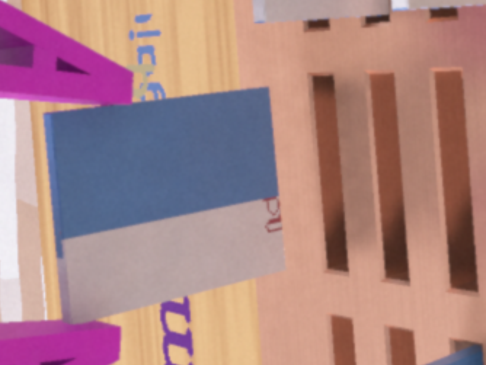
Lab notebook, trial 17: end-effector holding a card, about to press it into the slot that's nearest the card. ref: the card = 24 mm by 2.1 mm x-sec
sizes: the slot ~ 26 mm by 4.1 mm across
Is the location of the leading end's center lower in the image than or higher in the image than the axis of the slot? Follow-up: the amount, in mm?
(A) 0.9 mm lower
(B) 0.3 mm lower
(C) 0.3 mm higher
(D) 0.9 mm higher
D
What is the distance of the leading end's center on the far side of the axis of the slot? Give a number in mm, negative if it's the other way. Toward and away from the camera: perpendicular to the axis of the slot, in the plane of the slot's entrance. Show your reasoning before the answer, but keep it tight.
Leading end at (273, 177), slot at (328, 173)
Gap along the axis ≈ 6.4 mm
Pushed straight in, it lands at (308, 170)
Its miss has a component of 18.3 px farther from the camera
Scale that way ≈ 5.18 px/mm
Offset = 18.3 / 5.18 = 3.5 mm
Answer: 3.5
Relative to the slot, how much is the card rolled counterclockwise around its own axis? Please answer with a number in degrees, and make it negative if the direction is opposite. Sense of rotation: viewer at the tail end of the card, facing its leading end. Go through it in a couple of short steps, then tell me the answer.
Across its leading end, its midline runs from (265, 86) to (281, 268)
Matched to the slot, that would run from (266, 86) to (280, 268)
So it's rolled about 1° counterclockwise
Answer: 1
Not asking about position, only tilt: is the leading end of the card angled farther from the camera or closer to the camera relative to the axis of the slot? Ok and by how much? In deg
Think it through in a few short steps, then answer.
Leading end at (273, 177)
30 mm back along its center line: (71, 216)
If it were straight, that would be at (77, 216)
The difference has a component of 5.2 px farther from the camera
At about 4.6 px/mm, that's 5.2 / 4.6 = 1.1 mm
Its tail end leans asin(1.1 / 30) = 2° that way, so its leading end points closer to the camera
Answer: Closer, 2 deg
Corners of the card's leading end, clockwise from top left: (260, 86), (270, 86), (287, 269), (276, 268)
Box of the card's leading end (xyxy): [260, 86, 287, 269]
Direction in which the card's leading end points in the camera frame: [0.78, -0.08, 0.62]
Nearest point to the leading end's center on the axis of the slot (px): (292, 180)
